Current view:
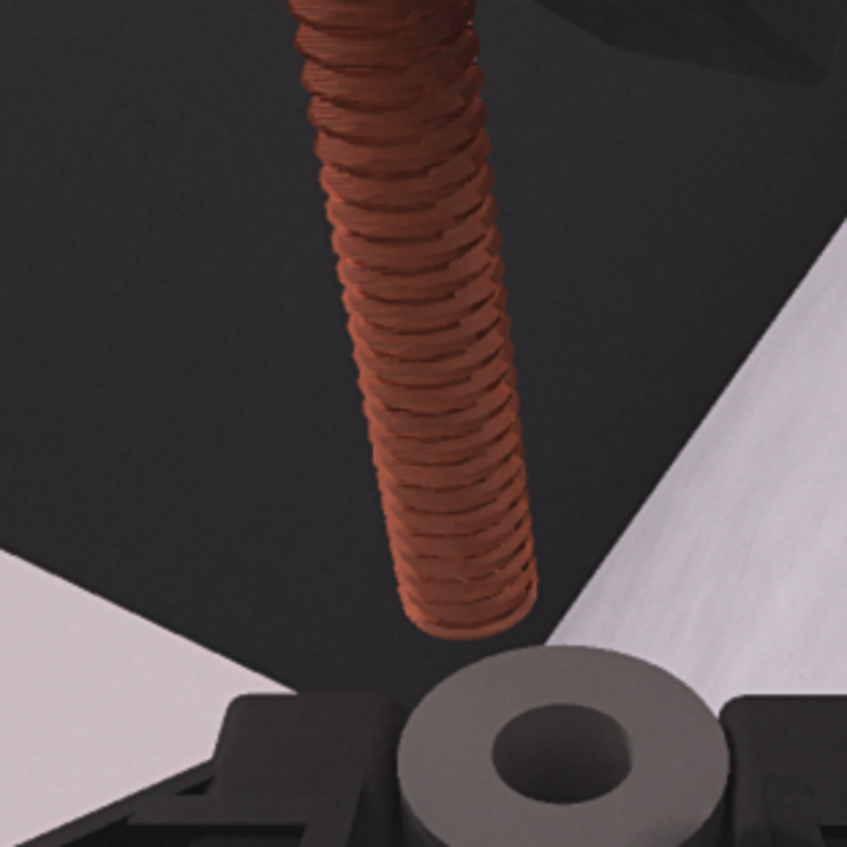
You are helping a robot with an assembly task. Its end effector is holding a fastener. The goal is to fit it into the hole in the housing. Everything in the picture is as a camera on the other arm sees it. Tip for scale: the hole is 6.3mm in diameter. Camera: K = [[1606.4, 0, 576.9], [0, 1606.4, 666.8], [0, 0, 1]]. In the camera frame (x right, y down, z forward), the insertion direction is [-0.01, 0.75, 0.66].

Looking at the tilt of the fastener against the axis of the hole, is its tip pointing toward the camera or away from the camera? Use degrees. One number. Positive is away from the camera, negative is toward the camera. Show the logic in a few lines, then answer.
If it were straight, the fastener would be seen about 51° from end-on
It's seen about 48° from end-on
Its rear end leans 51 - 48 = 3° toward the camera, so its tip points away from the camera
Final answer: 3
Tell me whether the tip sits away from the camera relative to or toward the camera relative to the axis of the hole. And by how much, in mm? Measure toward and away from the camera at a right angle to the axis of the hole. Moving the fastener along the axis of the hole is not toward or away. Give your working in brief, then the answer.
Tip at [470, 596], hole at [563, 752]
Gap along the axis ≈ 5.8 mm
Pushed straight in, it lands at [475, 695]
Its miss has a component of 58.8 px away from the camera
Scale that way ≈ 15.5 px/mm
Offset = 58.8 / 15.5 = 3.8 mm
Final answer: Away, 3.8 mm
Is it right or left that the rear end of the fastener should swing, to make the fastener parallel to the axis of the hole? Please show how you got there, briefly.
Tip at [470, 596]
20 mm back along its center line: [406, 165]
If it were straight, that would be at [449, 147]
The difference has a component of 42.5 px left
At about 29.18 px/mm, that's 42.5 / 29.18 = 1.5 mm
Its rear end leans asin(1.5 / 20) = 4° that way, so its tip points right
Final answer: Right
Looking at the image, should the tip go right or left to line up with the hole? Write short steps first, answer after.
Tip at [470, 596], hole at [563, 752]
Gap along the axis ≈ 5.8 mm
Pushed straight in, it lands at [475, 695]
Its miss has a component of 86.8 px left
Scale that way ≈ 22.51 px/mm
Offset = 86.8 / 22.51 = 3.9 mm
Final answer: Right
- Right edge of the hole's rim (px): [634, 750]
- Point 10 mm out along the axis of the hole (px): [563, 571]
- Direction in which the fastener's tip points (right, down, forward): [0.06, 0.70, 0.71]
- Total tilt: 5°
